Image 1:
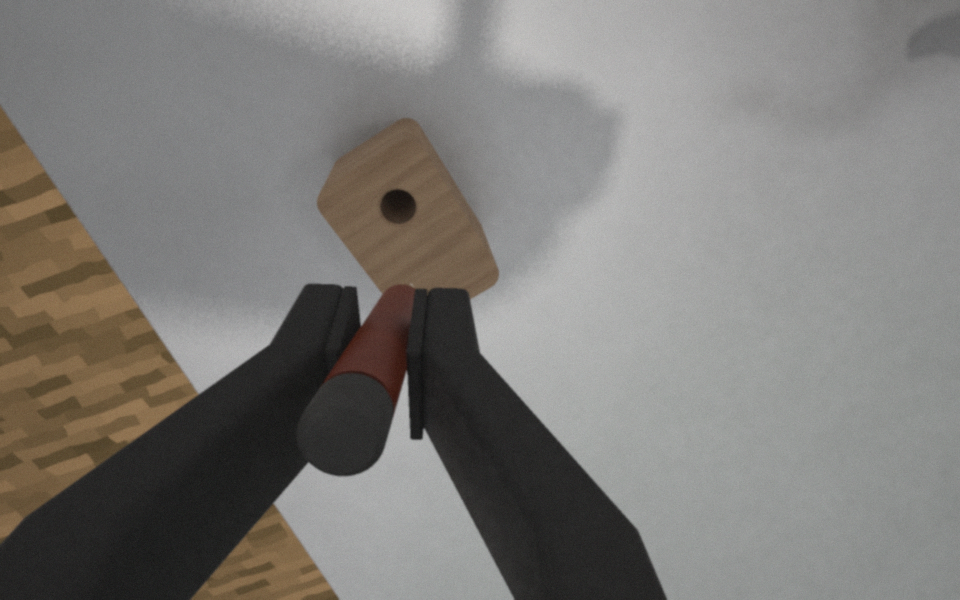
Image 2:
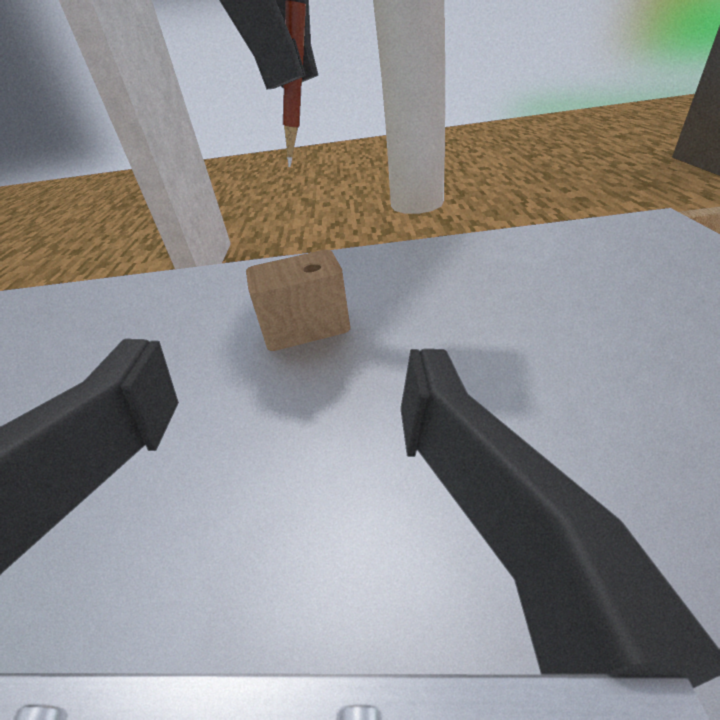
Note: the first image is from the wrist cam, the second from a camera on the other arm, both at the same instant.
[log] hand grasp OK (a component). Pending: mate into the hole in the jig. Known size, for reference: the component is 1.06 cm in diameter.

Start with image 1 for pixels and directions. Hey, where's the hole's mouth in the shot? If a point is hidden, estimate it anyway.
(398, 207)

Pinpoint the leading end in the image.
(411, 285)

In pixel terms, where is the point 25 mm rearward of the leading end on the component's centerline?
(401, 307)

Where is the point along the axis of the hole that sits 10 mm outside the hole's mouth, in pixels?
(398, 215)

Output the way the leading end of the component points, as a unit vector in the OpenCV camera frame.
[-0.03, -0.22, 0.97]

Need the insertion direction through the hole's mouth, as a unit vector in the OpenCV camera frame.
[-0.12, -0.44, 0.89]

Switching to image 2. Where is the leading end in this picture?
(289, 167)

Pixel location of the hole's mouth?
(311, 267)

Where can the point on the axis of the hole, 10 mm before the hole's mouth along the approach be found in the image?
(309, 255)

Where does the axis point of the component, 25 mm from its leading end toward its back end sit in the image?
(291, 124)

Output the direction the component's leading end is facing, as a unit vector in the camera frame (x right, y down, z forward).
[-0.14, 0.78, 0.61]

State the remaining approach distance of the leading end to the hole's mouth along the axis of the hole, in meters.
0.0756 m

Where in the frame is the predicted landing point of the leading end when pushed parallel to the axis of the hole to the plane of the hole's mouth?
(310, 270)

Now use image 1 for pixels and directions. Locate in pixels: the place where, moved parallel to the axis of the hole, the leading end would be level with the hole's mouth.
(409, 206)

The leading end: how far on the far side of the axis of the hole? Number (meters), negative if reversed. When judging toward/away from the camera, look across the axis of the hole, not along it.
-0.0005

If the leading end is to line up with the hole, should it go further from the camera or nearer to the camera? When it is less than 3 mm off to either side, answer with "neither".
neither

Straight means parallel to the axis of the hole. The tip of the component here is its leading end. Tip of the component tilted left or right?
Right

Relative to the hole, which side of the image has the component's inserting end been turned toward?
Right

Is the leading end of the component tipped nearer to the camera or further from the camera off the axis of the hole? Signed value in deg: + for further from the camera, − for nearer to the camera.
13

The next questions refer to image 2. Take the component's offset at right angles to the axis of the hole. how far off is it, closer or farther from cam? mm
closer, 4.1 mm
